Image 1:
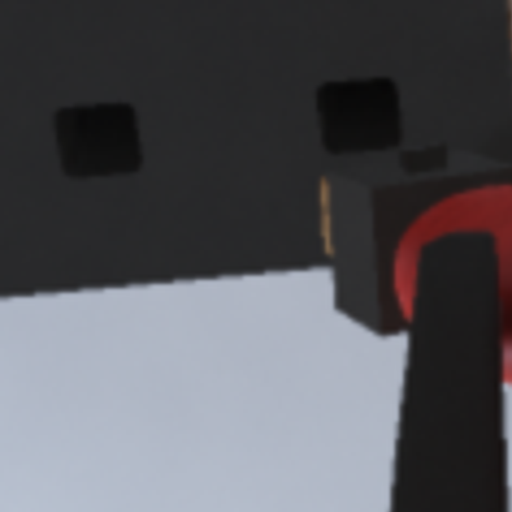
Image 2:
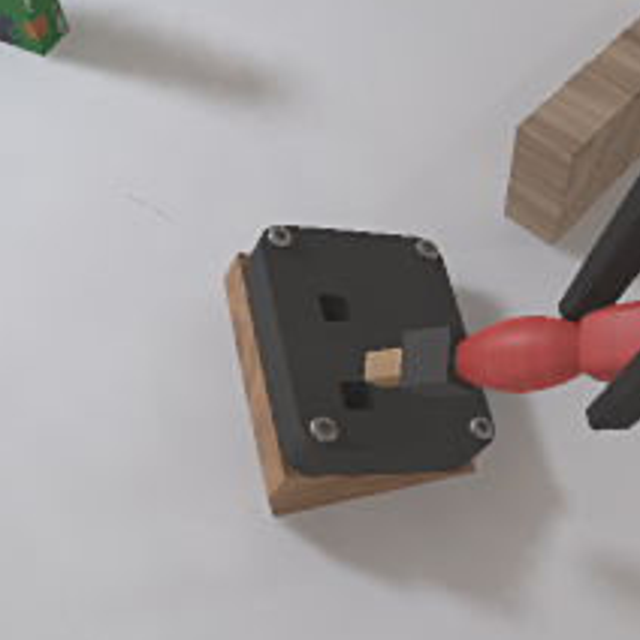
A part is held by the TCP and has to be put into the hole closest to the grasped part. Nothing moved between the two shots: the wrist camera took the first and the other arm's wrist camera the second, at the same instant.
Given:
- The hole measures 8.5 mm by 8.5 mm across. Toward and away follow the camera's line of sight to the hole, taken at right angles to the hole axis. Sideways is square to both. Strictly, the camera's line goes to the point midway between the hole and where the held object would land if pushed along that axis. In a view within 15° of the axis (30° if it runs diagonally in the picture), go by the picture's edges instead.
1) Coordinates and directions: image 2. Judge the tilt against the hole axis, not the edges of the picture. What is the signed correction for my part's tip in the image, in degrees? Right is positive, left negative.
33°
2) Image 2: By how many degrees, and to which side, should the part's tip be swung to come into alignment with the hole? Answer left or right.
33 degrees, right
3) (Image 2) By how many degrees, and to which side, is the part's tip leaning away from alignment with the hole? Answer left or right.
33 degrees, left
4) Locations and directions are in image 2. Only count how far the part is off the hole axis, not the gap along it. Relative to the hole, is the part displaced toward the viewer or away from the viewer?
Toward the viewer
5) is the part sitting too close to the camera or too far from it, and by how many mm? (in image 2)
too close to the camera, 1.4 mm
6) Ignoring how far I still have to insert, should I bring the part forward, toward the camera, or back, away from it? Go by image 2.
I should bring it back.
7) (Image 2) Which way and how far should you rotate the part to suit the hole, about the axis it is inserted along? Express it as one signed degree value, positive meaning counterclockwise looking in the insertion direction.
+6°
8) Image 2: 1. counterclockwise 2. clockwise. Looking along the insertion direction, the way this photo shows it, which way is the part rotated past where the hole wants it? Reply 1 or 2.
2
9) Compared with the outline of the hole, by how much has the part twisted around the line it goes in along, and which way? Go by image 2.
Clockwise, 6°.
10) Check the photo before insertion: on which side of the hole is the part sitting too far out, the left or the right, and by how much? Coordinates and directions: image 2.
The left, 0.9 mm
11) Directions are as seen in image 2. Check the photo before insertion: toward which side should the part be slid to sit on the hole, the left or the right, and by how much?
The right, 0.9 mm
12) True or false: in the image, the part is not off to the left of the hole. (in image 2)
False
